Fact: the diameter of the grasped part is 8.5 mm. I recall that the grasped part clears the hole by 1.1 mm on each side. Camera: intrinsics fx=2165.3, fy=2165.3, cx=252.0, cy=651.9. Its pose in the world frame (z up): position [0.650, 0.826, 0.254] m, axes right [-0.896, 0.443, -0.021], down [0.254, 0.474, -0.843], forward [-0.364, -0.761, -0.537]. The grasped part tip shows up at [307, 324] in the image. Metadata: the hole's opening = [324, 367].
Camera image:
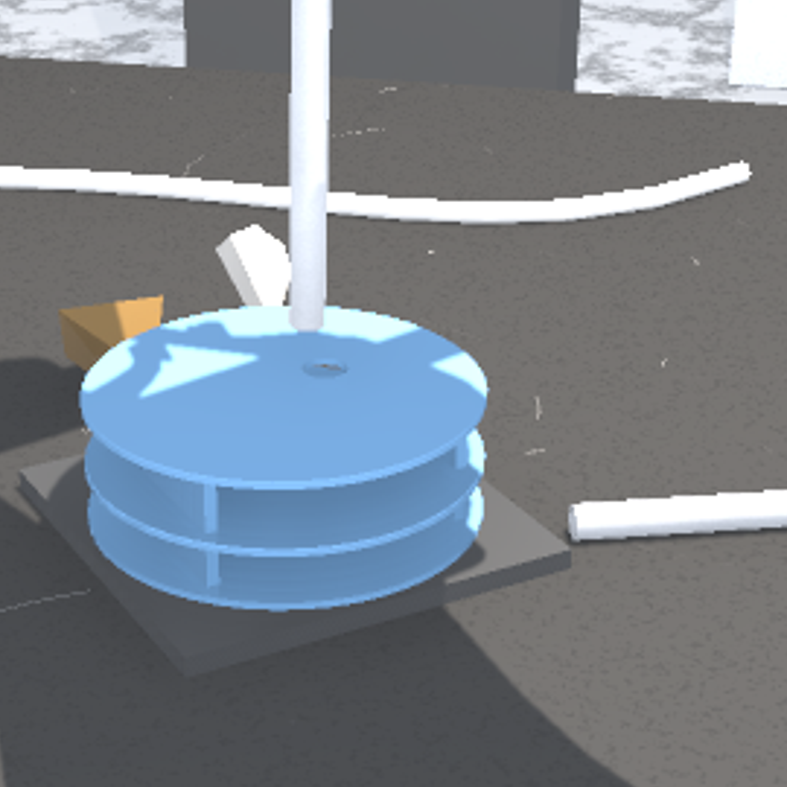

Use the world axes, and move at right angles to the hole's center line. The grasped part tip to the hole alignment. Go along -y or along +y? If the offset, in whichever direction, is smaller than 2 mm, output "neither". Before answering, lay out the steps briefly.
Move right ≈ 4.1 mm, along [-0.89, 0.46, 0.00]
Move to the far side ≈ -7.5 mm, along [-0.46, -0.89, 0.00]
y: 4.1 × 0.46 + -7.5 × -0.89 = 8.6 mm
So: +y
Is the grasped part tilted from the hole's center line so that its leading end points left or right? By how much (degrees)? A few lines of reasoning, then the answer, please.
Leading end at [307, 324]
50 mm back along its center line: [309, 115]
If it were straight, that would be at [305, 116]
The difference has a component of 4.0 px right
At about 4.48 px/mm, that's 4.0 / 4.48 = 0.9 mm
Its rear end leans asin(0.9 / 50) = 1° that way, so its leading end points left
So: 1° left
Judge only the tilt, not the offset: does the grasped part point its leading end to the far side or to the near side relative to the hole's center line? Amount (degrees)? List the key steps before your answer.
If it were straight, the grasped part would be seen about 66° from end-on
It's seen about 67° from end-on
Its rear end leans 67 - 66 = 1° to the far side, so its leading end points to the near side
So: 1° to the near side
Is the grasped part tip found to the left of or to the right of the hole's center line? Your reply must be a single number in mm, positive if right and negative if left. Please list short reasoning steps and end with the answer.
Leading end at [307, 324], hole at [324, 367]
Gap along the axis ≈ 7.8 mm
Pushed straight in, it lands at [307, 354]
Its miss has a component of 17.3 px left
Scale that way ≈ 4.24 px/mm
Offset = 17.3 / 4.24 = 4.1 mm
So: -4.1
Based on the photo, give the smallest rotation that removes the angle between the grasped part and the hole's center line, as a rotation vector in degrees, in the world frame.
[0, 1, 0]
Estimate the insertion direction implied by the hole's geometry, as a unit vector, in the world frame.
[0.00, 0.00, -1.00]
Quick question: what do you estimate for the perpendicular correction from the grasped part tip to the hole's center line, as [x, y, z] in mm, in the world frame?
[-0.1, 8.5, 0.0]
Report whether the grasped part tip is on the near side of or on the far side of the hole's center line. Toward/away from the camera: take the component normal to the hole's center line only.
far side
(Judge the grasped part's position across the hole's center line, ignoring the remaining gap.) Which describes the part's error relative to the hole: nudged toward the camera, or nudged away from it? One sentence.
It's nudged away from the camera.
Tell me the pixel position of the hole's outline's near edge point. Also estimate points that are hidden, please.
[324, 377]
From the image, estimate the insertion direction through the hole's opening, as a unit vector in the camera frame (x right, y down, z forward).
[0.02, 0.84, 0.54]
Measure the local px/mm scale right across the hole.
4.3
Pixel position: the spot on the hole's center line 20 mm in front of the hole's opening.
[324, 288]
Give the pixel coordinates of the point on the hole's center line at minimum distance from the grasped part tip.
[324, 337]
